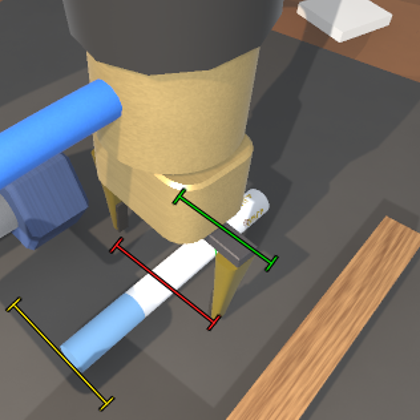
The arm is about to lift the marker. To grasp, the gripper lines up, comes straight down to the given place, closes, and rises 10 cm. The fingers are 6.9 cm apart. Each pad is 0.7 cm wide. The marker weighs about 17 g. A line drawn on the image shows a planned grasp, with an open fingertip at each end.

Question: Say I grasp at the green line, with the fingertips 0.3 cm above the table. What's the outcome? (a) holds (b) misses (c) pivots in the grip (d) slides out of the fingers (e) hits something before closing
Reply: a
